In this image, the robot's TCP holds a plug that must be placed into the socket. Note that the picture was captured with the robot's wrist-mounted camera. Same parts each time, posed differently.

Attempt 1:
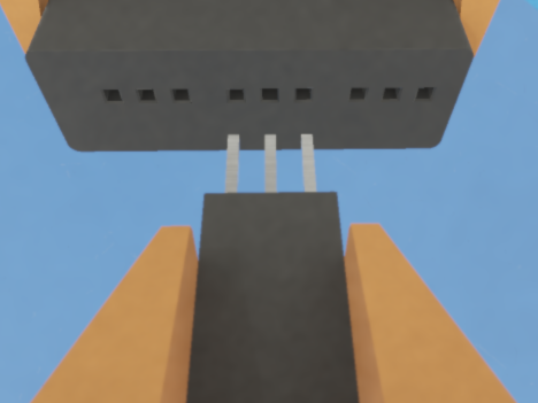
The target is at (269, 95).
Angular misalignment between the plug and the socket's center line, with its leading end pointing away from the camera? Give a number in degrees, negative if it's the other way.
0.0
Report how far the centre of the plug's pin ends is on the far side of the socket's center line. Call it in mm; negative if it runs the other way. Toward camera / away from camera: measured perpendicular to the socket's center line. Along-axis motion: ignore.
0
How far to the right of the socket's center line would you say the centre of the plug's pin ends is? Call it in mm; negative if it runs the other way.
0
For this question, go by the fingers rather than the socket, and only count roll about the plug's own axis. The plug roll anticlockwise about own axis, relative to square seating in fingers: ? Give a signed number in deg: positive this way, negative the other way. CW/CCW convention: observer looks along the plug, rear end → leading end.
0.0
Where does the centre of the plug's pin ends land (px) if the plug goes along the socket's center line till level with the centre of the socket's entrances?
(269, 95)

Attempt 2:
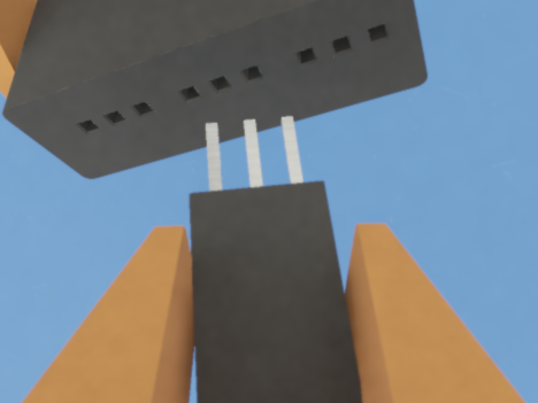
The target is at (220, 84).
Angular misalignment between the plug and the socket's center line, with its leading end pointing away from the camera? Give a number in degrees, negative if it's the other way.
-3.5
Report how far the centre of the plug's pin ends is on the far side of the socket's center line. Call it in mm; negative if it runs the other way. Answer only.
-2
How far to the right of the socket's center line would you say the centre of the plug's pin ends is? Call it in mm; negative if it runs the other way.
4
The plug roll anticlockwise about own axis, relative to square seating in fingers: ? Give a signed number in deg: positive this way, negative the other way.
-0.3
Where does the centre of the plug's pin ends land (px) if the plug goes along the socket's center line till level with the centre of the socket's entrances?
(248, 75)

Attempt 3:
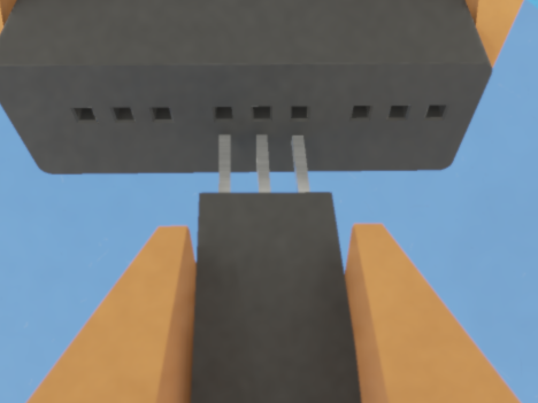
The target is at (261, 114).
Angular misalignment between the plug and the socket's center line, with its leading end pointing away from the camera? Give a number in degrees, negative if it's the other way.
0.1
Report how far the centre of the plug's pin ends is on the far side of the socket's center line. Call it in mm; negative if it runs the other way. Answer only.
4
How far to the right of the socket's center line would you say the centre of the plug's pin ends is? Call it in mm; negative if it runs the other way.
0
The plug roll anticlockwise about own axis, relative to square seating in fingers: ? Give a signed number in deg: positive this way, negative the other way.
-3.9
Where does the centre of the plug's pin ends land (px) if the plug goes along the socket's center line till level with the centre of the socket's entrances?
(261, 136)

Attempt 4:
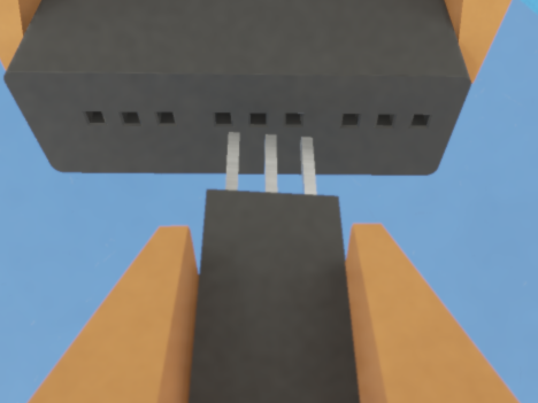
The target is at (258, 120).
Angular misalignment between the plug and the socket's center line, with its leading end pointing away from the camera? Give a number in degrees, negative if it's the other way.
-0.6
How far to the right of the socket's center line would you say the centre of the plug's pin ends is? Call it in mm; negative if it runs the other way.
2
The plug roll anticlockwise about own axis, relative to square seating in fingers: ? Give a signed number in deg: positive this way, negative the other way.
-6.2
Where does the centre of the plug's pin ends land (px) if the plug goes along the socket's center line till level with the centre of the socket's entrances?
(270, 120)

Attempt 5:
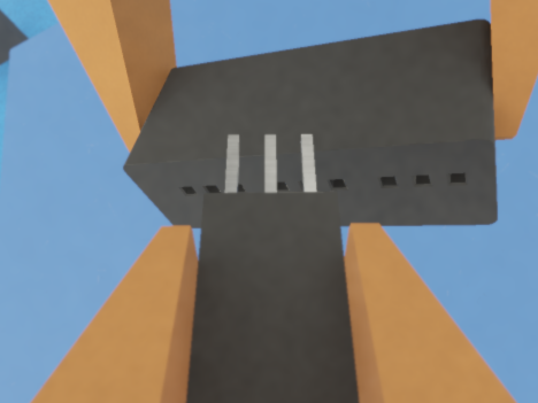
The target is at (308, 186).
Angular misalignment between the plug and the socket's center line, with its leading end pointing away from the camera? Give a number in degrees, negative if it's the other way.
3.5
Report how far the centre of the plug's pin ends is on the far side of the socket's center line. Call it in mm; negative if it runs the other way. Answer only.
-13
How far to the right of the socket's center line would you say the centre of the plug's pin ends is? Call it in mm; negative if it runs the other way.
-7
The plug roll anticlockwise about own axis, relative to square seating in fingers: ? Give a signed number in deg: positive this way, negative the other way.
0.0
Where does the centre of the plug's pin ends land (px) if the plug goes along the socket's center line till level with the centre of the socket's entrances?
(275, 121)

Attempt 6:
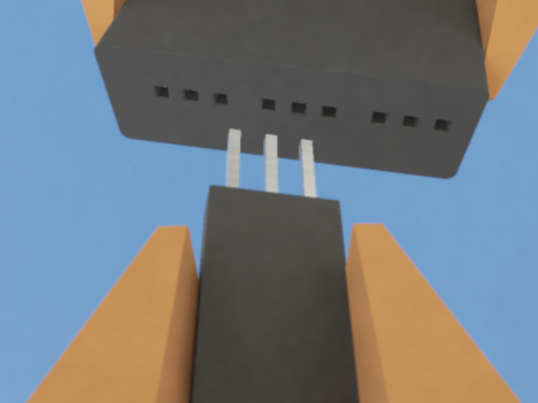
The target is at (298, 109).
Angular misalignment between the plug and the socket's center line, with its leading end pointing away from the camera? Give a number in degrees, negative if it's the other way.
-1.1
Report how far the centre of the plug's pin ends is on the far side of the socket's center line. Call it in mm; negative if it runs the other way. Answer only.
-6
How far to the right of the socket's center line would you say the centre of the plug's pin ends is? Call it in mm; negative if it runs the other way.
-3
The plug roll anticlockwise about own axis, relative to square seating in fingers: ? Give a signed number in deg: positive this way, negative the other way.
-12.7
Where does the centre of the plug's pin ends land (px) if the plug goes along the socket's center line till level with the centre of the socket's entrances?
(285, 77)

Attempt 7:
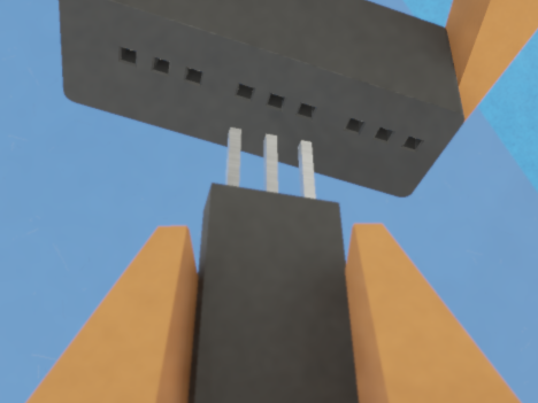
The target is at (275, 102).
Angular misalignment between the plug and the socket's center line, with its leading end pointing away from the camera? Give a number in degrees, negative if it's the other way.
-5.2
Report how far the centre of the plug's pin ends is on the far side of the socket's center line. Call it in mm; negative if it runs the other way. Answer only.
-2
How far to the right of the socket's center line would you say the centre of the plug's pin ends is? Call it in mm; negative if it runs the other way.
0
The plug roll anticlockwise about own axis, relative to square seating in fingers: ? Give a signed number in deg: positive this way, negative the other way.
-15.8
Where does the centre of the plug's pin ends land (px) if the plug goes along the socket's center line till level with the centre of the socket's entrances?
(279, 91)
